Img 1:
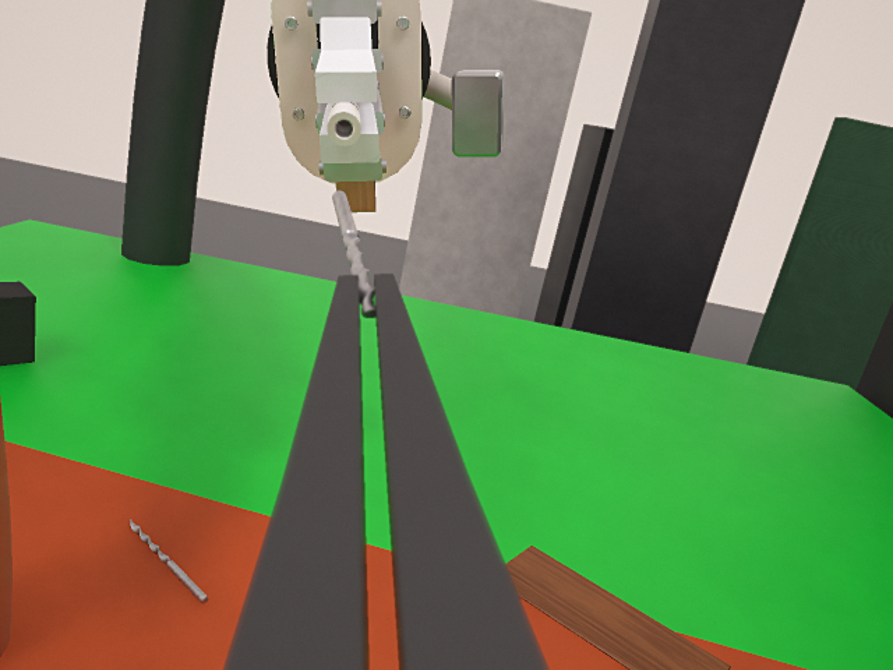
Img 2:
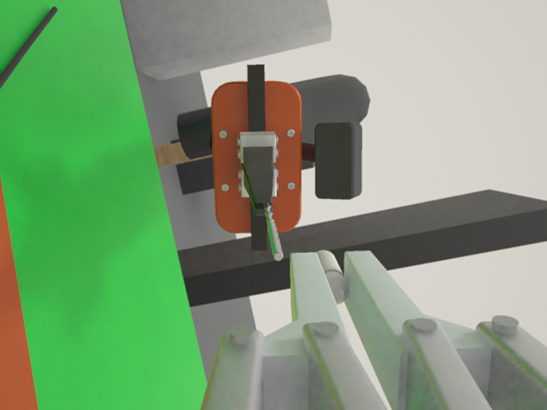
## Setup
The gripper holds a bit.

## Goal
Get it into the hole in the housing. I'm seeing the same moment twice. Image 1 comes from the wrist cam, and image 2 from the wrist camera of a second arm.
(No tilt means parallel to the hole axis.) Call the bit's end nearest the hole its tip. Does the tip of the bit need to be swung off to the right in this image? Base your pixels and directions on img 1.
Yes.
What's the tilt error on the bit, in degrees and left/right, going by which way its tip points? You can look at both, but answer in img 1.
6° left
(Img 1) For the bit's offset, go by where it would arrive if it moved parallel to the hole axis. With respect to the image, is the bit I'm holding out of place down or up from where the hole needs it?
down
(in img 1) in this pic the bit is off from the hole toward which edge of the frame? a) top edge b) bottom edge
b
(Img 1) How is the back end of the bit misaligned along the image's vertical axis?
Tilted down
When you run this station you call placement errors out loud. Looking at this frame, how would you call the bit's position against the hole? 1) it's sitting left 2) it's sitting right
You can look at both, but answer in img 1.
1
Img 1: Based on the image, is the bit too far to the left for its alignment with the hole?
Yes
